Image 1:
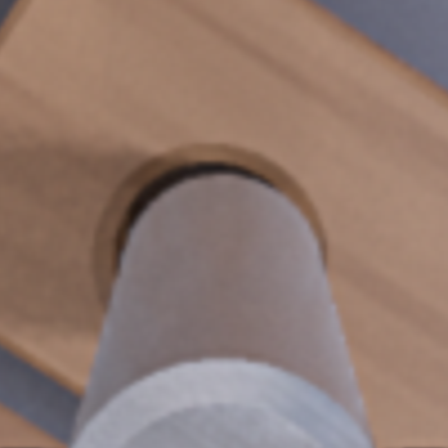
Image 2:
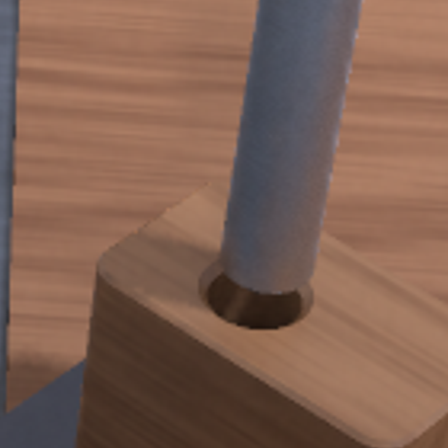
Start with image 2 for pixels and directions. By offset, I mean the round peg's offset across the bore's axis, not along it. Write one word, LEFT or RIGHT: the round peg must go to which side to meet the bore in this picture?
LEFT
